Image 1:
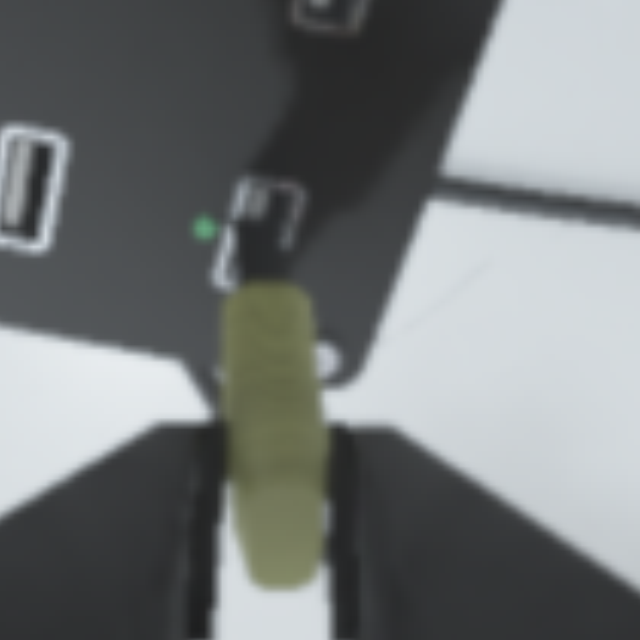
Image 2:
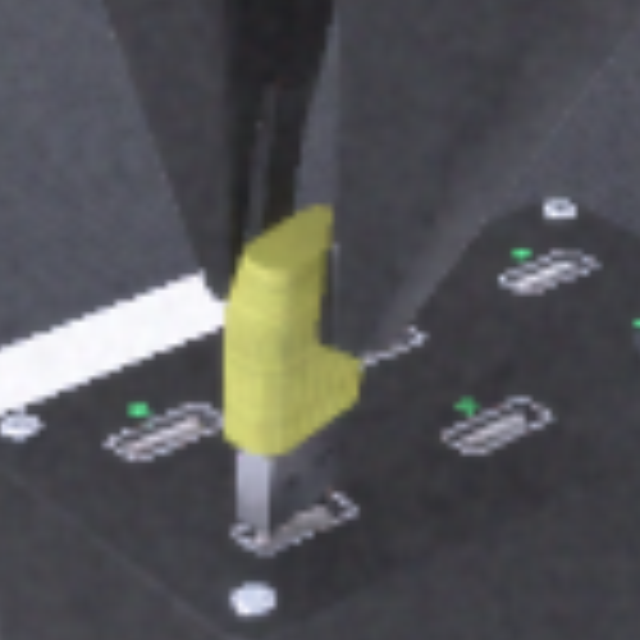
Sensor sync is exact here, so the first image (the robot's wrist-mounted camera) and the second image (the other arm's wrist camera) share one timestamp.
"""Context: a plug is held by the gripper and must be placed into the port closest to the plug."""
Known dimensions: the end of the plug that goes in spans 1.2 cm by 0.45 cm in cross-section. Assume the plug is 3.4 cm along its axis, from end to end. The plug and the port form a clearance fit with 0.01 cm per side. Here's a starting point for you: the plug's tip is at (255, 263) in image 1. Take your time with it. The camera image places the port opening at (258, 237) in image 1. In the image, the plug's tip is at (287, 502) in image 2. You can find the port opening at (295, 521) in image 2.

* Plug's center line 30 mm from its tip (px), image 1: (281, 506)
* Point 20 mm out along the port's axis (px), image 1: (252, 380)
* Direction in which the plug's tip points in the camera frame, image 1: [-0.10, -0.68, 0.72]
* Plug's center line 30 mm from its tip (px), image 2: (298, 268)
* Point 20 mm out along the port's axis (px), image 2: (291, 363)
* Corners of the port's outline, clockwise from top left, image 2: (235, 532), (324, 491), (353, 510), (264, 553)
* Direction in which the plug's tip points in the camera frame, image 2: [-0.16, 0.71, 0.69]
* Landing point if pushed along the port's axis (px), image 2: (288, 524)
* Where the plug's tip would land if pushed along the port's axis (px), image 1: (256, 244)

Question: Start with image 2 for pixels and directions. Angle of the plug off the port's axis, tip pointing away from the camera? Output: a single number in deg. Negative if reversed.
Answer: 5

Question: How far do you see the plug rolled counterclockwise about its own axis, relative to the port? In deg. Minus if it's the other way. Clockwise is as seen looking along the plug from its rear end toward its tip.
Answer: 13

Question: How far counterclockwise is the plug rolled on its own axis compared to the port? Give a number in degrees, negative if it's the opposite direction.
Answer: 13

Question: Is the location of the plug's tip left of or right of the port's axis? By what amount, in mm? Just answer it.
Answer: Left, 0.7 mm

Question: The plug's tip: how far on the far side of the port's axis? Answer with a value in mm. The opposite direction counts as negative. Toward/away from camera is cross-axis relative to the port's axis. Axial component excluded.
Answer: -0.6

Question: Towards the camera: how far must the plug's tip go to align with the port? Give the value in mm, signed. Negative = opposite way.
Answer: -0.6

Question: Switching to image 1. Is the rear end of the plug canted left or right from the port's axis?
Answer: Right

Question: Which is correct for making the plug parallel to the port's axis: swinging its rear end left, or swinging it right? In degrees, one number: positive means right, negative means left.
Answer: -6
